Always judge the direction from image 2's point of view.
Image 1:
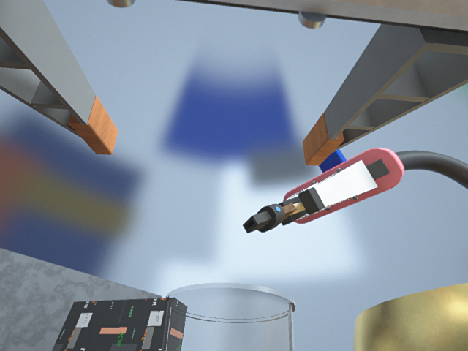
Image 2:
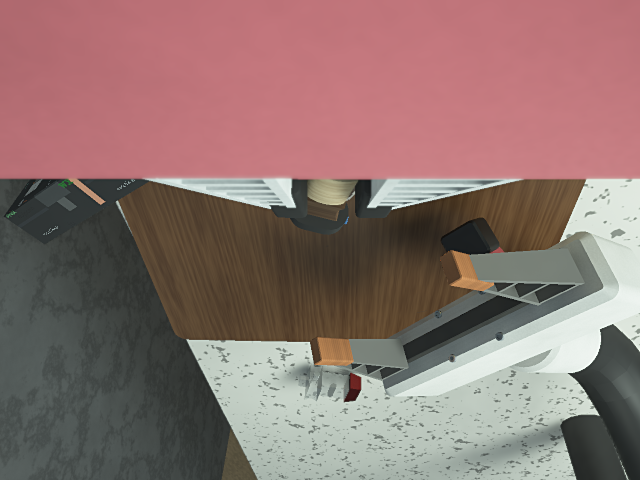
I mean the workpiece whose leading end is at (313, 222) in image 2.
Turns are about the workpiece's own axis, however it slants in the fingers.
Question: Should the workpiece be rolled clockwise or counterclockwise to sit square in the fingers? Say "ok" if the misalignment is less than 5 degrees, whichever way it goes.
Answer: counterclockwise
